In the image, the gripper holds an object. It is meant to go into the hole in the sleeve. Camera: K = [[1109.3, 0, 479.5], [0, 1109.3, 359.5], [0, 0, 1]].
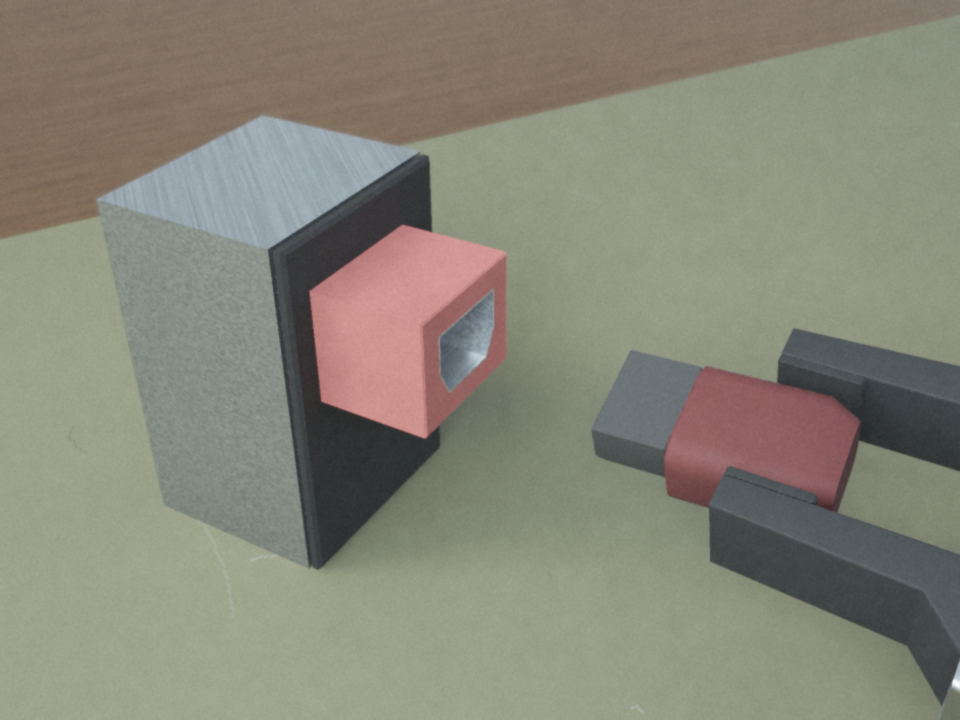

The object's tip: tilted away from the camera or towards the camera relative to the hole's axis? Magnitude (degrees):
towards, 1°
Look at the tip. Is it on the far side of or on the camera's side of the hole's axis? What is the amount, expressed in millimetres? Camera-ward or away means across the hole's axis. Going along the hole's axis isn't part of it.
far side, 3.7 mm
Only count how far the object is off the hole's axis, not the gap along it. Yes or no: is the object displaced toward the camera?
No
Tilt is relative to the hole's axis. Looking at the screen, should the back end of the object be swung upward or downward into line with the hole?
downward
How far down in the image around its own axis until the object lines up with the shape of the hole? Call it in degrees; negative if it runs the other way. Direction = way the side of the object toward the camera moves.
-19
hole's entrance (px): (467,343)
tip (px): (614,410)
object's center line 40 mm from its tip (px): (811,464)
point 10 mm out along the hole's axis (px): (508,356)
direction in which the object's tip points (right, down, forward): [-0.88, -0.23, 0.41]
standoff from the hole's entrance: 34.3 mm
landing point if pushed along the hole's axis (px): (469,364)
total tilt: 2°
